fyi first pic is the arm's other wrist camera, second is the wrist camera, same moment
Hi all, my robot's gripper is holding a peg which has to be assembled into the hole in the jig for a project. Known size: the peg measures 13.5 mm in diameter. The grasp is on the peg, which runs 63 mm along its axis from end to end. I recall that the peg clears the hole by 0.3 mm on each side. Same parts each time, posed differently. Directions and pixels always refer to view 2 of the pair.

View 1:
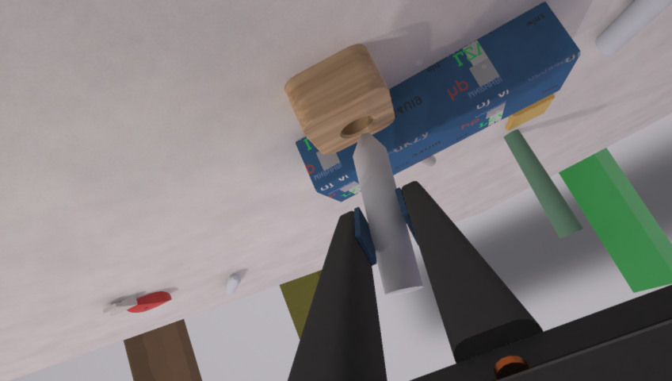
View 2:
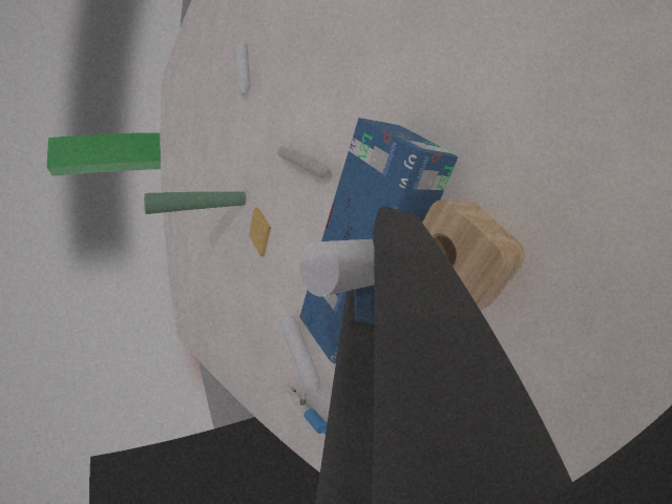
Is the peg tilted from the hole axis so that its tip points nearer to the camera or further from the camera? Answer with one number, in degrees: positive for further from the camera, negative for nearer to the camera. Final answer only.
14

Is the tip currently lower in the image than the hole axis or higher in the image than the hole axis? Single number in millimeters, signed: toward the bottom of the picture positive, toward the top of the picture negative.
-0.7

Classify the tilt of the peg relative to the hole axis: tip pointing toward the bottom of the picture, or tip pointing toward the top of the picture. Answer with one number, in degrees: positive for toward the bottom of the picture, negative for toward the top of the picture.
0

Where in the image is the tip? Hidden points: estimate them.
(430, 253)

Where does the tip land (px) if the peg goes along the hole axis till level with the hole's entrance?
(436, 252)

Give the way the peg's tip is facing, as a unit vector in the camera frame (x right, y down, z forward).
[0.66, -0.06, 0.75]

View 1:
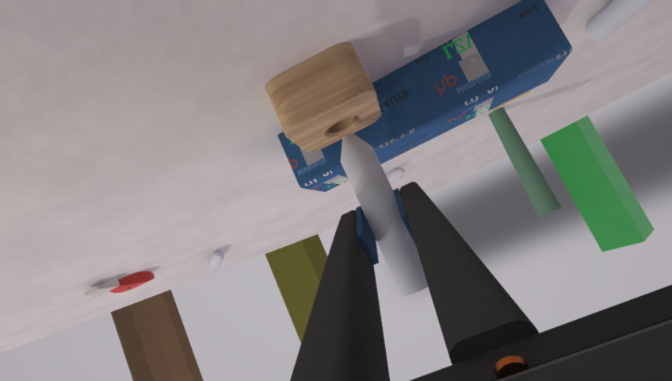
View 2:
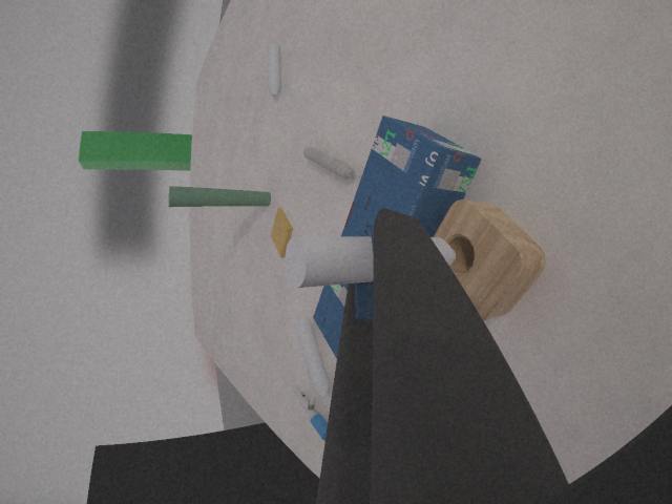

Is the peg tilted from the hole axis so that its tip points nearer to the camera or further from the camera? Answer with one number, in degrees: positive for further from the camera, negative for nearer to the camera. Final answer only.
0

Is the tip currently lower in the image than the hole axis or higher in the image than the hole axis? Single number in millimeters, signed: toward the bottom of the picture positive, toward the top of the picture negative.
0.0

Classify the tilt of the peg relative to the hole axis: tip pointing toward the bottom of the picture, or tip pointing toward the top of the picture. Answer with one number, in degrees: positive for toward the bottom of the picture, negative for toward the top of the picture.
0

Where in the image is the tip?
(451, 255)

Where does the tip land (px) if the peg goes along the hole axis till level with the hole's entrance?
(458, 255)

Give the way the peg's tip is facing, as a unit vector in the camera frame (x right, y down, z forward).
[0.86, -0.02, 0.52]

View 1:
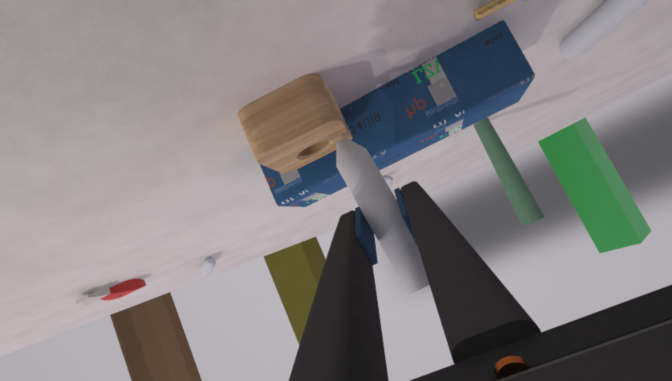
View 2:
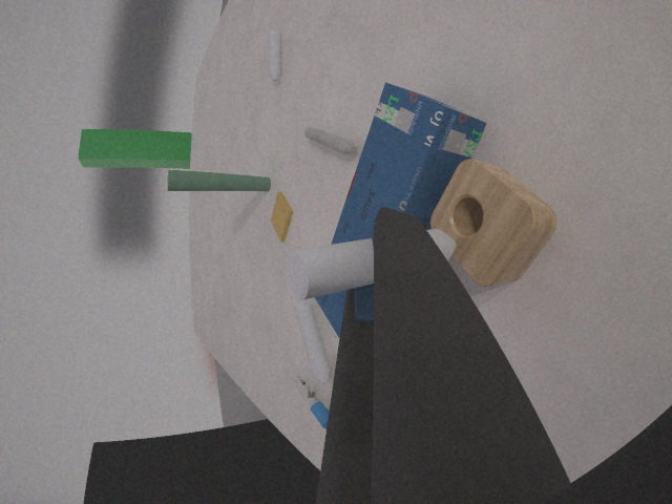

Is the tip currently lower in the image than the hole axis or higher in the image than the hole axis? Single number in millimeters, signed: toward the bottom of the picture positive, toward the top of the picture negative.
10.6

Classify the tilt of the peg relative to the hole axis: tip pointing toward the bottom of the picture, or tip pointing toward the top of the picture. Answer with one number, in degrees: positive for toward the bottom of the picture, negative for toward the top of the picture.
-7

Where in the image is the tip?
(451, 244)

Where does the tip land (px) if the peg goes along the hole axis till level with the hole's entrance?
(454, 244)

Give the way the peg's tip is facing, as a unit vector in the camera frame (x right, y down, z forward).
[0.85, -0.14, 0.51]

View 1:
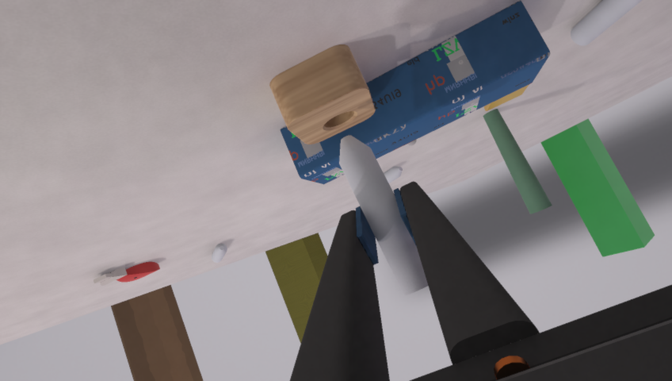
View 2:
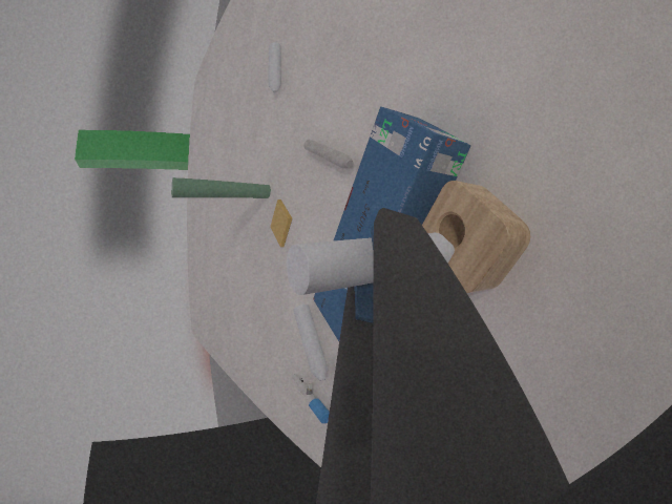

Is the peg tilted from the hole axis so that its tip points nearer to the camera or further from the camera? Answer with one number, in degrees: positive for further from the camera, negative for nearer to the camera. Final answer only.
1

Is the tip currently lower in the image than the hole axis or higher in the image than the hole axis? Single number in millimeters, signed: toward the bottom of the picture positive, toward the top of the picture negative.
7.3

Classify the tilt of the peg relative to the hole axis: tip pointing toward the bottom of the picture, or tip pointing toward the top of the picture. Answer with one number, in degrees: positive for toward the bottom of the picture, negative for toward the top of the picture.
-4

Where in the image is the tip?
(449, 249)

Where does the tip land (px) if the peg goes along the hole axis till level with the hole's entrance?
(467, 249)

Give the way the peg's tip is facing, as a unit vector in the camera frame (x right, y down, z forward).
[0.84, -0.09, 0.54]

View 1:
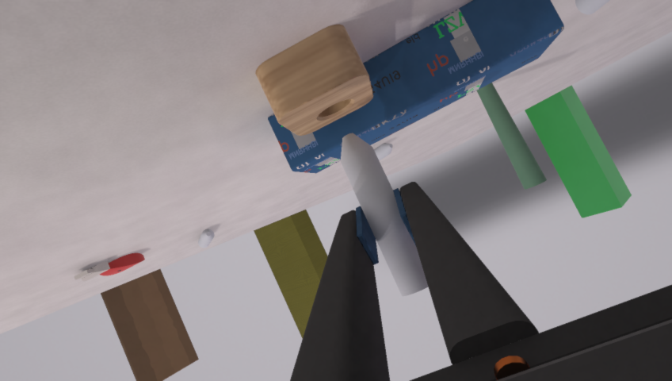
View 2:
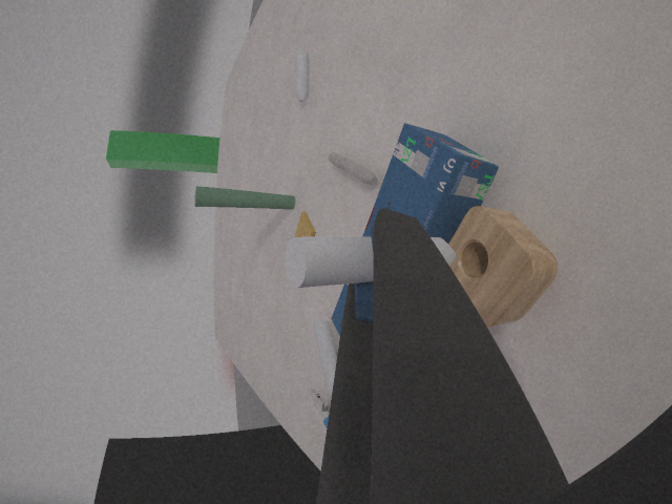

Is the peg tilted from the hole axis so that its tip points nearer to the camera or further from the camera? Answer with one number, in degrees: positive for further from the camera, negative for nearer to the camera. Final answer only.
4

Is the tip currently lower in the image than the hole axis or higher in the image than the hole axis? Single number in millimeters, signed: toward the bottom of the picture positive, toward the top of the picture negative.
-1.7

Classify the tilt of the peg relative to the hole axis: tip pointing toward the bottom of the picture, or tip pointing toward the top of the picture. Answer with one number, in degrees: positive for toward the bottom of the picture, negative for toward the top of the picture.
-3

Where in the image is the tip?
(451, 255)

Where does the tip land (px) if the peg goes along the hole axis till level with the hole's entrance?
(469, 255)

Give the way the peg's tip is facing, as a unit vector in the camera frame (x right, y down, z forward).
[0.86, -0.02, 0.52]
